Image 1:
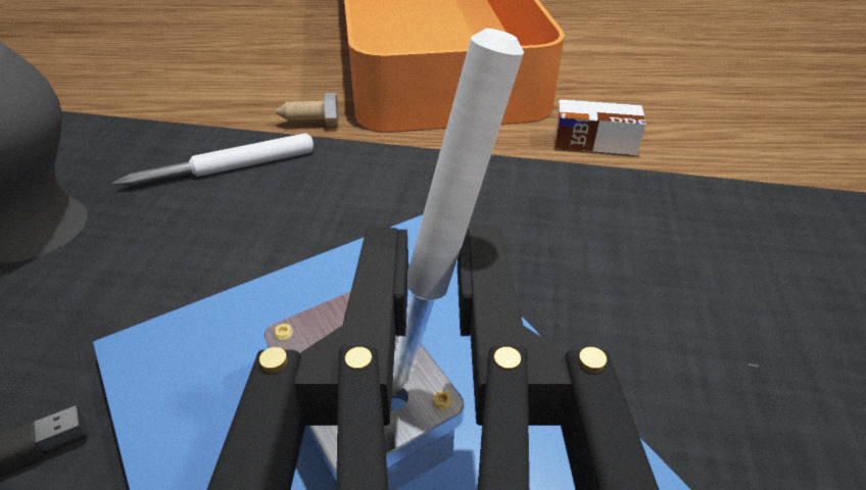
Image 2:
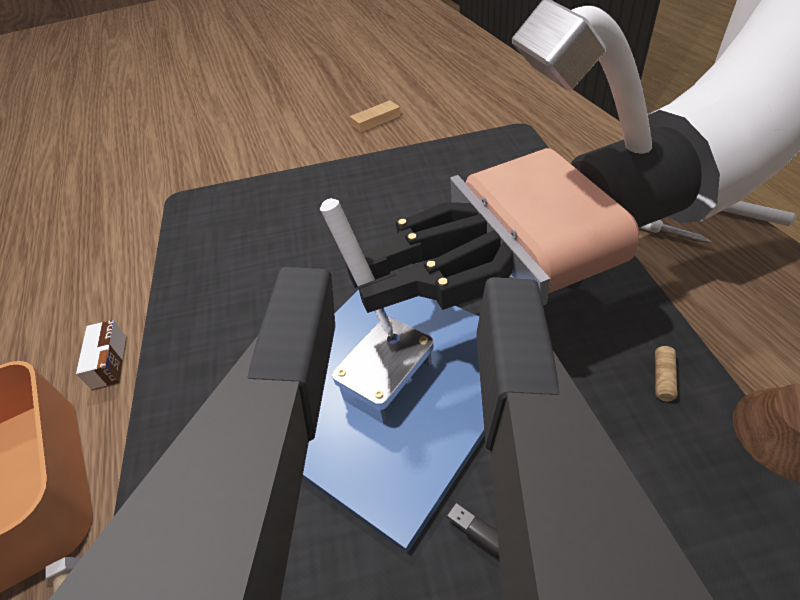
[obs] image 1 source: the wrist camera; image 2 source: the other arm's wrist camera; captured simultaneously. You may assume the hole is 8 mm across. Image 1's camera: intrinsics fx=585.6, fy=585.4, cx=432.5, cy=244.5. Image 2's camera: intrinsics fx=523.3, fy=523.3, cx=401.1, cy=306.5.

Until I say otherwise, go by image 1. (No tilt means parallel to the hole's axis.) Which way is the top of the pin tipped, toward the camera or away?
away
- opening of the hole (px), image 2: [393, 338]
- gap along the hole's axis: 0.3 mm
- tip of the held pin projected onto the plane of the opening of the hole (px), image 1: [393, 396]
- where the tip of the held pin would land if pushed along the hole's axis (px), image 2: [392, 338]
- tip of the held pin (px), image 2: [392, 338]
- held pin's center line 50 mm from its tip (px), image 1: [438, 243]
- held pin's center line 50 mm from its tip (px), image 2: [362, 274]
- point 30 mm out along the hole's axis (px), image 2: [387, 305]
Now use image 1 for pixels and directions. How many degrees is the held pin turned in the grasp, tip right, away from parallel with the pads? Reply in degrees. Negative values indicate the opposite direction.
-14
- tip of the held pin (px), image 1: [393, 396]
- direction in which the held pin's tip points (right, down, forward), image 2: [0.33, 0.74, 0.59]
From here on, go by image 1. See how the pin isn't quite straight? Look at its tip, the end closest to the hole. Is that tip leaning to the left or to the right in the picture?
Left
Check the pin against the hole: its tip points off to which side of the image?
Left
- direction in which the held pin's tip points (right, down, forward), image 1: [-0.24, 0.82, 0.52]
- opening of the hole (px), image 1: [393, 397]
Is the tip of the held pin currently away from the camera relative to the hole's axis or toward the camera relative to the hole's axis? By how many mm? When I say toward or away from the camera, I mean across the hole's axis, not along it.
away, 0.2 mm
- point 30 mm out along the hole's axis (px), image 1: [388, 324]
